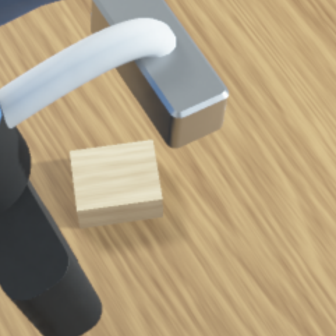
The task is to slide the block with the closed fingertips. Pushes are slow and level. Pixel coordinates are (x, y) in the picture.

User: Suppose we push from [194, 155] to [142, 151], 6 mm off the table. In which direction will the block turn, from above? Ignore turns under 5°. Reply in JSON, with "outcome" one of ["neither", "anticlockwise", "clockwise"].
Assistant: {"outcome": "anticlockwise"}

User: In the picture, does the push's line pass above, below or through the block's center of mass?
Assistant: Above it

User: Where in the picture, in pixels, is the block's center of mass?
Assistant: [116, 184]

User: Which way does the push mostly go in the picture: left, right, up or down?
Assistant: left
